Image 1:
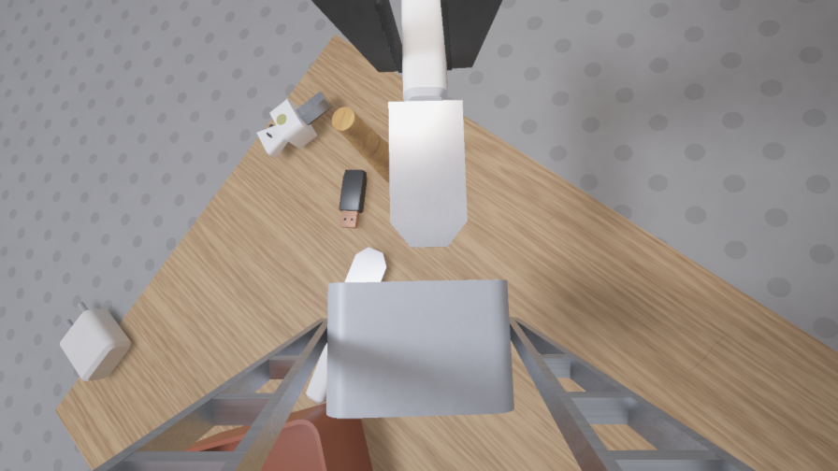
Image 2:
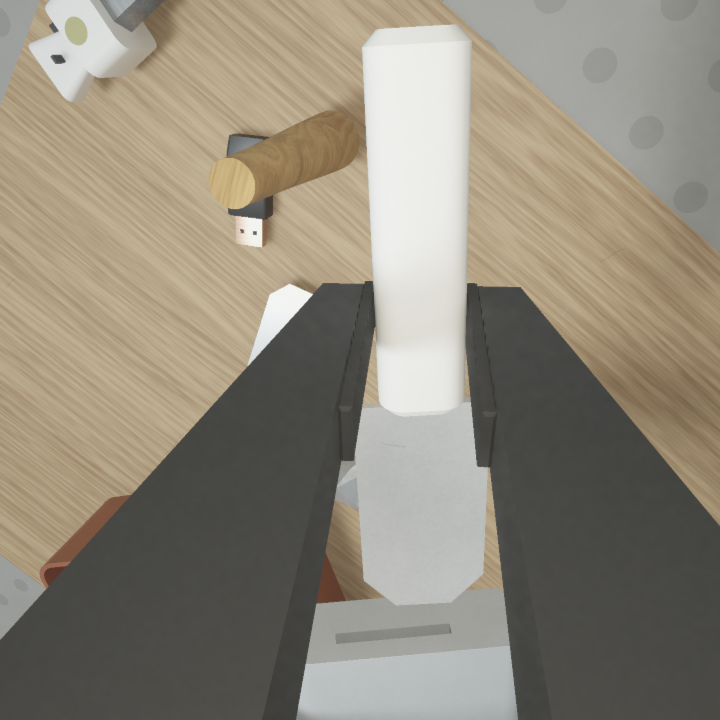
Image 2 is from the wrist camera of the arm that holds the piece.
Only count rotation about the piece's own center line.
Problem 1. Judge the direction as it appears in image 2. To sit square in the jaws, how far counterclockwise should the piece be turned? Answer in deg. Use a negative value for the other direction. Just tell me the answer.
-7
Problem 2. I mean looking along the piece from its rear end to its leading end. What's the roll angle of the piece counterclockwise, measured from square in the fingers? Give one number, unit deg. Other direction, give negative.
+7
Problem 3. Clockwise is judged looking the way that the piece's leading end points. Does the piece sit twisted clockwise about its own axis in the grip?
No
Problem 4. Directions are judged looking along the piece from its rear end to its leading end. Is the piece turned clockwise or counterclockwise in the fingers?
Counterclockwise
